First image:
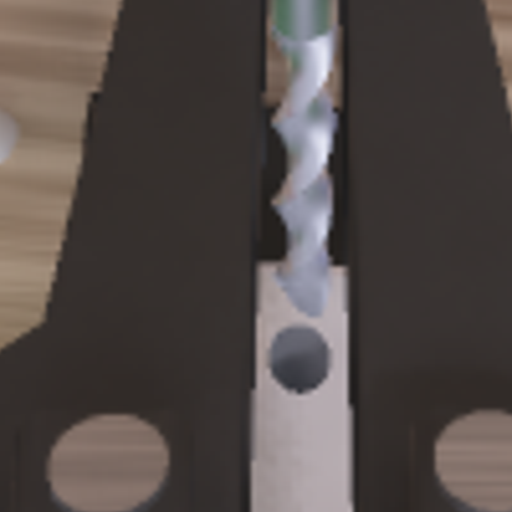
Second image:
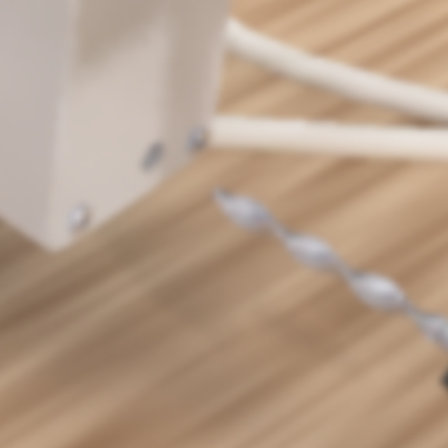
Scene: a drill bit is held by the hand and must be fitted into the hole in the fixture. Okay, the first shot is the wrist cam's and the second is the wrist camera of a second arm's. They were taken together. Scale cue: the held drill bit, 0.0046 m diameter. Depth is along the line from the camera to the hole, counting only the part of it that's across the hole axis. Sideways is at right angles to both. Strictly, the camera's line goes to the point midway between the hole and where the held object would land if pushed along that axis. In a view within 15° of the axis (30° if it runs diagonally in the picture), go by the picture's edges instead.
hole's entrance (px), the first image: [299, 358]
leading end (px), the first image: [302, 295]
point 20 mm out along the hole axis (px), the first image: [336, 274]
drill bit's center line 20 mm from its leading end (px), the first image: [302, 164]
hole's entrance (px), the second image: [153, 156]
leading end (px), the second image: [216, 194]
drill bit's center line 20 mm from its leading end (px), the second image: [328, 262]
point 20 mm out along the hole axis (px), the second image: [254, 219]
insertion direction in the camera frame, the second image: [-0.74, -0.41, 0.53]
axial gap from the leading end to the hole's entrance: 11.7 mm
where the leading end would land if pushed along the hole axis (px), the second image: [158, 158]
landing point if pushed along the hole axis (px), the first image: [282, 342]
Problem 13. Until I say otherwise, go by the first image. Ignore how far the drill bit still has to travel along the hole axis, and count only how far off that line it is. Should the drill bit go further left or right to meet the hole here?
right
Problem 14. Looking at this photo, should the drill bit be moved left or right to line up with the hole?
It should be moved right.
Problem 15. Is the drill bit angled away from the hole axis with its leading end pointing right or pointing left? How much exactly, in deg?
10° right
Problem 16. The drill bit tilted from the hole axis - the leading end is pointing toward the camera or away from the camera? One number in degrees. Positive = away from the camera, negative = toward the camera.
-3
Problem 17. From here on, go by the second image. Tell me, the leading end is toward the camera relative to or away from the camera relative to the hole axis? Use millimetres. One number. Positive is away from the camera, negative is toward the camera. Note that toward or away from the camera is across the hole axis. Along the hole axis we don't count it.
1.9
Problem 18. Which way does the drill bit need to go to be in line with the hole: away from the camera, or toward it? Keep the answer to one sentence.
It needs to go toward the camera.
